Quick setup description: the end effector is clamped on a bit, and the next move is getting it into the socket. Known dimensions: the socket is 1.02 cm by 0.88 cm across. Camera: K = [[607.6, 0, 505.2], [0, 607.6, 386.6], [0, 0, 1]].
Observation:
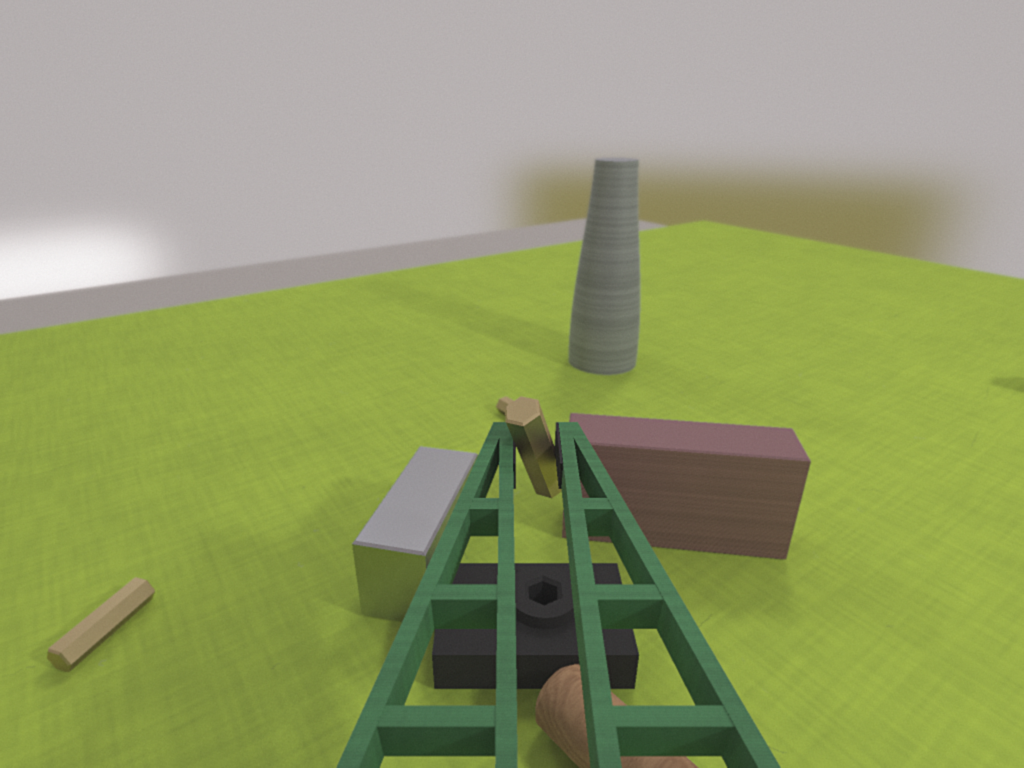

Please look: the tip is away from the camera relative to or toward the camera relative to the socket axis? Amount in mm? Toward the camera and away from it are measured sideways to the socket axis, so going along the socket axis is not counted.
3.4 mm toward
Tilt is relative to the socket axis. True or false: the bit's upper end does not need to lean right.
false
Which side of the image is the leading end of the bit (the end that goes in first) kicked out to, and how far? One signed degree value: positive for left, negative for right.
-14°
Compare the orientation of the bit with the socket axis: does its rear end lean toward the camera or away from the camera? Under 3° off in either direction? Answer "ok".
toward
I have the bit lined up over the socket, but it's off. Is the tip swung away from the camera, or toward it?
Away from the camera.
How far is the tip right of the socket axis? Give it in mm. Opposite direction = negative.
0.9
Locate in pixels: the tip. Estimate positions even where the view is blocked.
[550, 484]
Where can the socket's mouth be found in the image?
[543, 590]
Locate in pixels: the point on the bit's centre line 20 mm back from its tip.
[533, 439]
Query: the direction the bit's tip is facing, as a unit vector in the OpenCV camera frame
[0.27, 0.67, 0.69]
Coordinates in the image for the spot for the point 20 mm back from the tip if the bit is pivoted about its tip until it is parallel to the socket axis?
[553, 418]
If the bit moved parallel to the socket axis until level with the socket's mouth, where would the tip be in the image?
[546, 598]
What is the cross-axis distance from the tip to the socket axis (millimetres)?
3.5
